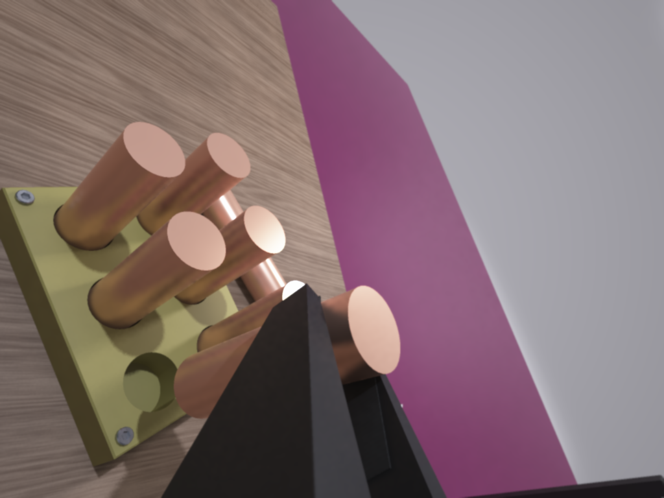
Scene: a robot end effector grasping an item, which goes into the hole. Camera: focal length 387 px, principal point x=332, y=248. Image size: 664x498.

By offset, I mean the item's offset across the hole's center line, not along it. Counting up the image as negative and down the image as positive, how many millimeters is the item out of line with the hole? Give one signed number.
+9.4 mm
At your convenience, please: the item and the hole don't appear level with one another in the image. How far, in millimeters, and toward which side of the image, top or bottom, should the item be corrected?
Toward the top, 9.4 mm
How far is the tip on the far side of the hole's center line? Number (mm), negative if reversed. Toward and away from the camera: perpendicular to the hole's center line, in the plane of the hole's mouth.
-3.5
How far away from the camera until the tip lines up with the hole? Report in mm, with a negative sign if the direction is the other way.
3.5
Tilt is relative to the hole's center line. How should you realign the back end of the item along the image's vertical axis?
Tilt it up
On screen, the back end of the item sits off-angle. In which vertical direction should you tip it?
Up
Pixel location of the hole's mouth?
x=153, y=381
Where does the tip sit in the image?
x=203, y=384
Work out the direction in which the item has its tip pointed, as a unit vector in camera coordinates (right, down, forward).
[-0.76, 0.38, 0.53]
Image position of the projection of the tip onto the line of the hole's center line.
x=201, y=356
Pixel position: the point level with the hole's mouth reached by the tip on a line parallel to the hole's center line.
x=153, y=406
